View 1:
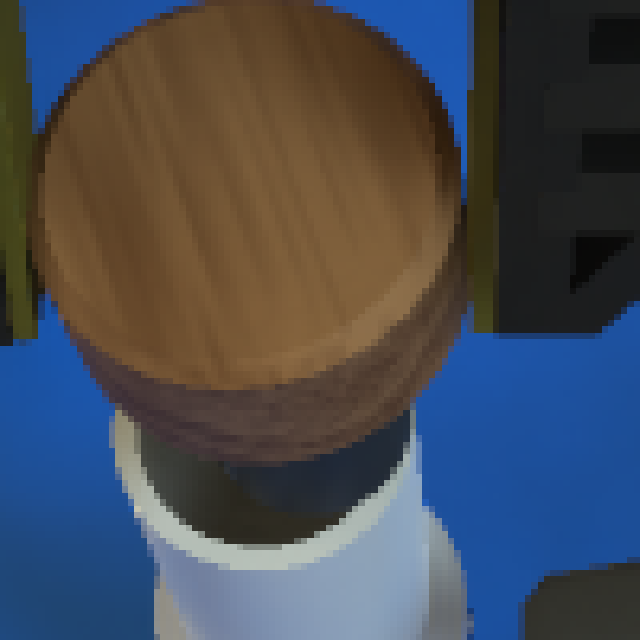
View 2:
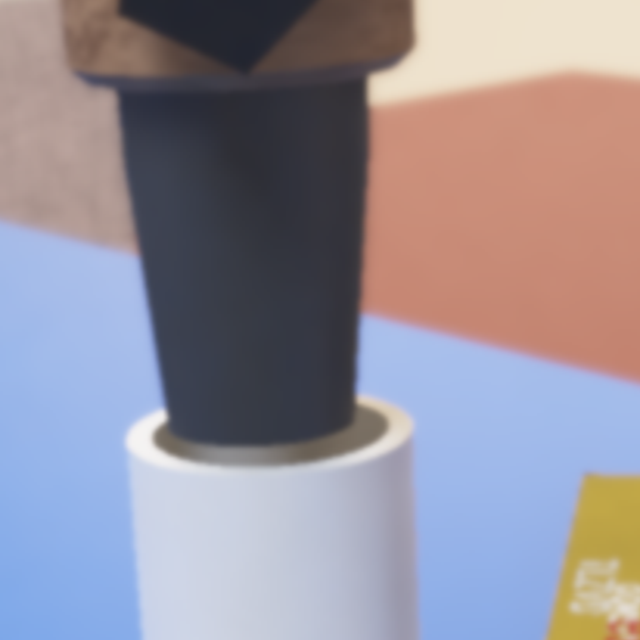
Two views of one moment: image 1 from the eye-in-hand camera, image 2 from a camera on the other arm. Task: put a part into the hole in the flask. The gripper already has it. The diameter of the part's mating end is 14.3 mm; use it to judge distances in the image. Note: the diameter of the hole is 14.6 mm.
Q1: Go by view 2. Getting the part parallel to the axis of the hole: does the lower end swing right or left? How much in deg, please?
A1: 0°
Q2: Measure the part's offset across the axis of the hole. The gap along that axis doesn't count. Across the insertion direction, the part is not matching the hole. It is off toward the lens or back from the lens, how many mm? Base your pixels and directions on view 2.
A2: Toward the lens, 3 mm.
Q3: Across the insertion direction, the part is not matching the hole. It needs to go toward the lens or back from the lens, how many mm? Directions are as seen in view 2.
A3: Back from the lens, 3 mm.
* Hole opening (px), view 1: (263, 425)
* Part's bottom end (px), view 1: (313, 422)
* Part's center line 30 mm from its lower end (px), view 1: (245, 200)
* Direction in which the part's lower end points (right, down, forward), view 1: [0.08, 0.17, 0.98]
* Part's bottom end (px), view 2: (261, 421)
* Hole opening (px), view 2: (270, 430)
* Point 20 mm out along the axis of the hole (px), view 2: (251, 100)
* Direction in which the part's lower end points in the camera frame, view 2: [0.05, 0.96, 0.28]
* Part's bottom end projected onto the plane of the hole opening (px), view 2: (263, 445)
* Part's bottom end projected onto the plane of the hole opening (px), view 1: (315, 430)
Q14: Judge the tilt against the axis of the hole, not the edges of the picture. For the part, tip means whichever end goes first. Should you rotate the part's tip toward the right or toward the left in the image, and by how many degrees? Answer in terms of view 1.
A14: Toward the left, 2°
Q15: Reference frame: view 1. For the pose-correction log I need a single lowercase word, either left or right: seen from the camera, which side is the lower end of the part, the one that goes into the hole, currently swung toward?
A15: right
